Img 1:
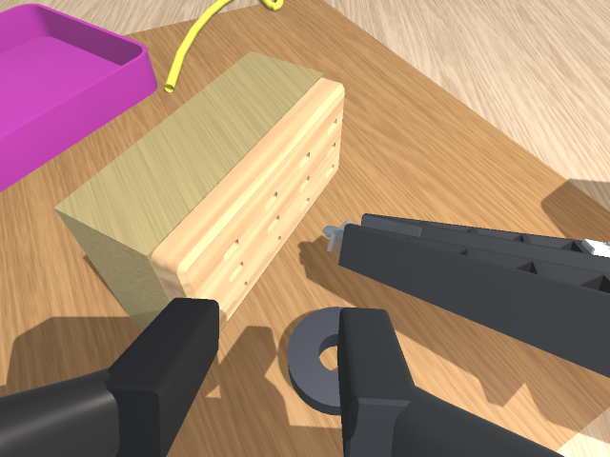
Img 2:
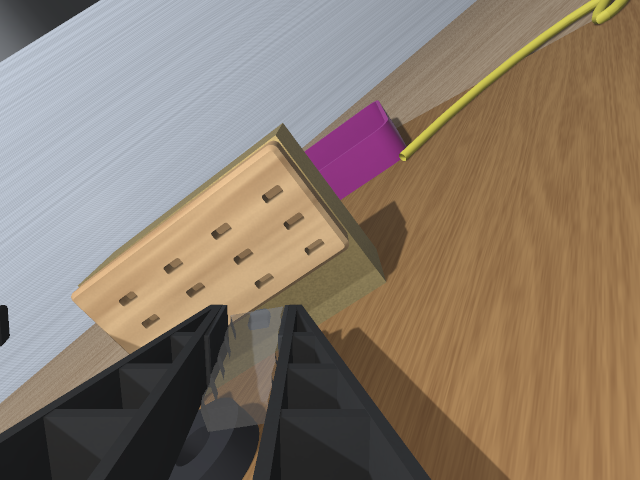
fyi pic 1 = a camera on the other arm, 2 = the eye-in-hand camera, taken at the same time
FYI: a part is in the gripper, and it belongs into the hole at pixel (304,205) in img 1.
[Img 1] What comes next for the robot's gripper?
Roll the part 25.4 degrees anticlockwise, as seen from its rear end. Move the part 0.005 m toward the top of the picture and 0.002 m toward the viewer. Then push it straight in.

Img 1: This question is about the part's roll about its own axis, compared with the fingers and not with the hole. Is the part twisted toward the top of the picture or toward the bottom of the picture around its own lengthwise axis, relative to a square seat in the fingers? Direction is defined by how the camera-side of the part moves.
down

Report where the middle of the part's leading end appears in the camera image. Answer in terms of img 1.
[324, 228]

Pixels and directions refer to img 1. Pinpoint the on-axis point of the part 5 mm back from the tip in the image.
[336, 233]

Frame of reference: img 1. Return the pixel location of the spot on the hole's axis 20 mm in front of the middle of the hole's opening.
[352, 224]

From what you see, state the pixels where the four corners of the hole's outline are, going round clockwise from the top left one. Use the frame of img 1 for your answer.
[309, 196], [309, 202], [300, 214], [300, 208]

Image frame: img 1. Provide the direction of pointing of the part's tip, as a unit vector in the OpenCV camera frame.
[-0.88, -0.37, 0.29]

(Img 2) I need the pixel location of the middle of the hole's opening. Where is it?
[264, 281]

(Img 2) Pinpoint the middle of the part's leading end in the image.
[261, 311]

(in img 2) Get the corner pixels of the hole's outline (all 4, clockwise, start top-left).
[253, 283], [269, 272], [275, 279], [259, 290]

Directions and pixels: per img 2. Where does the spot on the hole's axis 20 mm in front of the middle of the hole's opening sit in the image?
[256, 311]

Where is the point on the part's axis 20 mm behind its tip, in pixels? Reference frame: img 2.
[253, 347]

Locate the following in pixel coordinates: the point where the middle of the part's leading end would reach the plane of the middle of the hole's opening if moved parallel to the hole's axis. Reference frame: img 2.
[265, 295]

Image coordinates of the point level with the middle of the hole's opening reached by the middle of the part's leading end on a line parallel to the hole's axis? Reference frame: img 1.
[300, 218]

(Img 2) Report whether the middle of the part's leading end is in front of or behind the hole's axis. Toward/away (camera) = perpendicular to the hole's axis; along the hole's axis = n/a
behind

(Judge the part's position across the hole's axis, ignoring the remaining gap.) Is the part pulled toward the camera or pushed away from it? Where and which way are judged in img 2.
pushed
